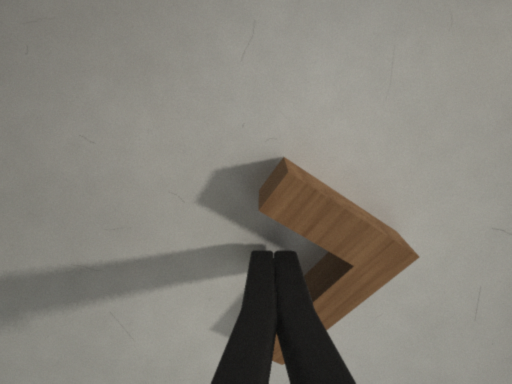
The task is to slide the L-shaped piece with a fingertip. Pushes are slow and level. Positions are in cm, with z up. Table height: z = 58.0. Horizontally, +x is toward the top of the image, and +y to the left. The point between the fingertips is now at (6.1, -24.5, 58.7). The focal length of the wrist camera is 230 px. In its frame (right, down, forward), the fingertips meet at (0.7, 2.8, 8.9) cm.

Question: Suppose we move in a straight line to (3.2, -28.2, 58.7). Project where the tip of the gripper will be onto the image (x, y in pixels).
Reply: (356, 317)

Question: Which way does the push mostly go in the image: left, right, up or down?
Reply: right

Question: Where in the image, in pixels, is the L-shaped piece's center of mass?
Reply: (320, 271)

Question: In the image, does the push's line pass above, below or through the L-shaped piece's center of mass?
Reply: Below it

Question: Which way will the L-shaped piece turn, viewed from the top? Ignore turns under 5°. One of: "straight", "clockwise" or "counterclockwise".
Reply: counterclockwise

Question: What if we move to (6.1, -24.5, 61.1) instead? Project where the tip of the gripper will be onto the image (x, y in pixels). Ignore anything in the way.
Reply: (277, 323)

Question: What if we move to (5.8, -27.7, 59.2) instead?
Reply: (360, 283)
